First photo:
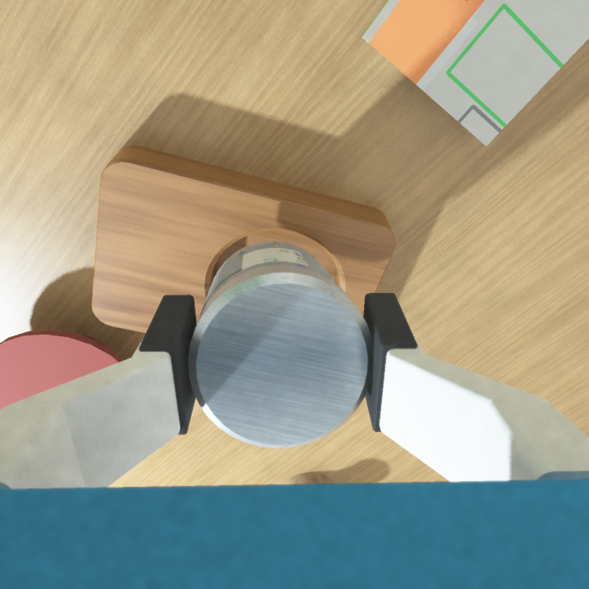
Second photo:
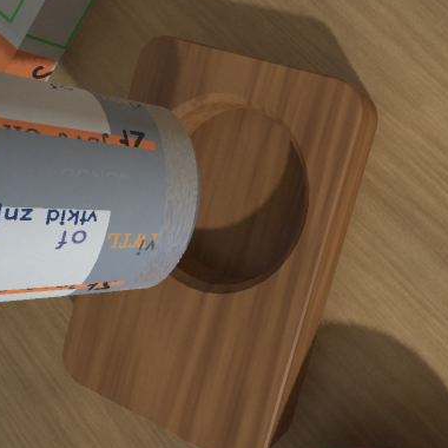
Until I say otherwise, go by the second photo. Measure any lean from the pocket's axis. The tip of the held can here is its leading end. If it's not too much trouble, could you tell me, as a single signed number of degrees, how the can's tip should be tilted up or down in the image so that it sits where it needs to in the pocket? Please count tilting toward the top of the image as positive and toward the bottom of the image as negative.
+4°
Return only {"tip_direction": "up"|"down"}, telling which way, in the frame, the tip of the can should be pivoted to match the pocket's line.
{"tip_direction": "up"}
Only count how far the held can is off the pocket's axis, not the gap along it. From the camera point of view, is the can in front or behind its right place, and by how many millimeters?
Behind, 6.7 mm
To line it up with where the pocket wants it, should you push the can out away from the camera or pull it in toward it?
Pull in
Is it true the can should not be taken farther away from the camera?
Yes
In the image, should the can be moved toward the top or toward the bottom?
Top
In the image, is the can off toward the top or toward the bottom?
Bottom
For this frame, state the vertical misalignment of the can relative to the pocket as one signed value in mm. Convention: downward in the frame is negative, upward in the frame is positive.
-0.8 mm
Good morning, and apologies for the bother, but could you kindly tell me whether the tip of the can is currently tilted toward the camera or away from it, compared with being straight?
Toward
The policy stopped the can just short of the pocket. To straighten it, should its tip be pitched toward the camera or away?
Its tip should be pitched away from the camera.
